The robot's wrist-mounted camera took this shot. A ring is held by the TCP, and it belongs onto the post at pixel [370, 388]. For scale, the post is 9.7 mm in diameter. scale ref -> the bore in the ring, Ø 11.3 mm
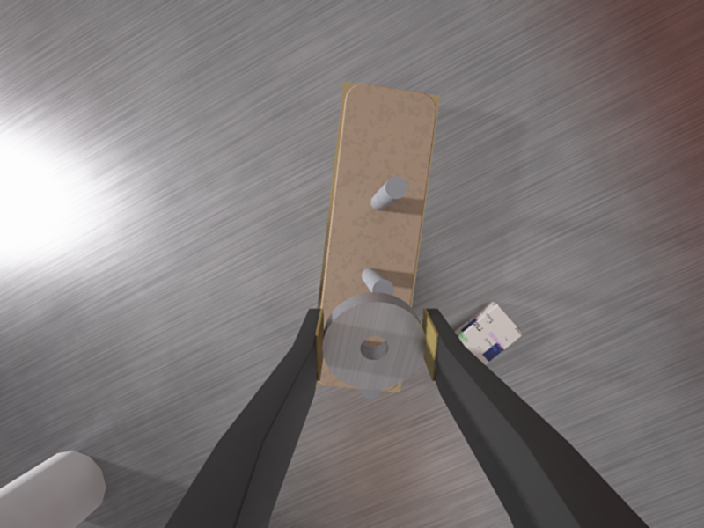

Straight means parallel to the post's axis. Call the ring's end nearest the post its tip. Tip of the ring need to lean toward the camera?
No
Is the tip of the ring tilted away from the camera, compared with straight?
No
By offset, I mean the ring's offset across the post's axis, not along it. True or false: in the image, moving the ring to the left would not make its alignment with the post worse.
True
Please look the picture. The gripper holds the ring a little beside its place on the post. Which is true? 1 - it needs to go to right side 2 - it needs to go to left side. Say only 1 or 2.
2
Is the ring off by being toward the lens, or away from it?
Toward the lens, 25 mm.
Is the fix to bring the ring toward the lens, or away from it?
Away from the lens, 25 mm.
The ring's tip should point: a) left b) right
a
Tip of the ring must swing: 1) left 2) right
1
